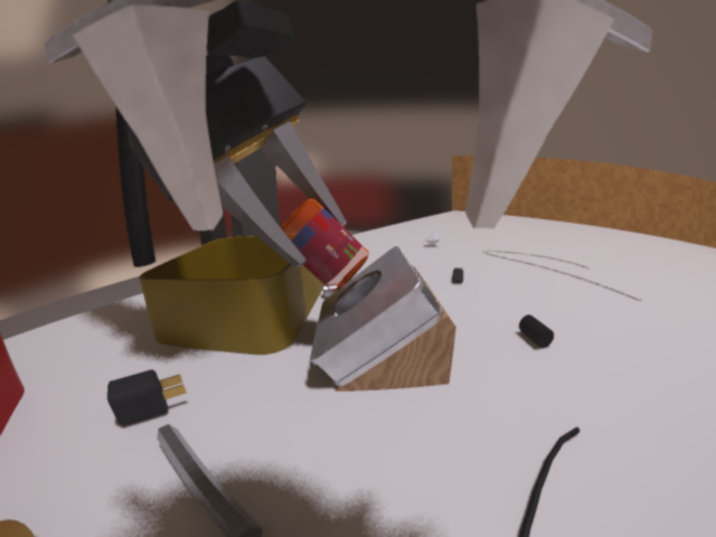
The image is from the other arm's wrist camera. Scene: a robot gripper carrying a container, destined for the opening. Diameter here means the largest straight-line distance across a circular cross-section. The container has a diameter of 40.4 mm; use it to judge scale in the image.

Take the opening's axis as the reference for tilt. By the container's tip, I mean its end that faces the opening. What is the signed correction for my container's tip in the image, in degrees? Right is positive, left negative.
-7°
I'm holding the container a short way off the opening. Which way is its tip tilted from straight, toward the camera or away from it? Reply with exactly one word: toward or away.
toward
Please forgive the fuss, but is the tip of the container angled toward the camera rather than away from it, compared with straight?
Yes
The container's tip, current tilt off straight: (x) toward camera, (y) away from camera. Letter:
x
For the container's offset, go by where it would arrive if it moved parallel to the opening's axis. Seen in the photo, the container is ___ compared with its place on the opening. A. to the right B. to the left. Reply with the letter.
A
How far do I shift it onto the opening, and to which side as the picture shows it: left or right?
7 mm to the left
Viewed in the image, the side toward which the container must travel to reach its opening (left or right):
Left
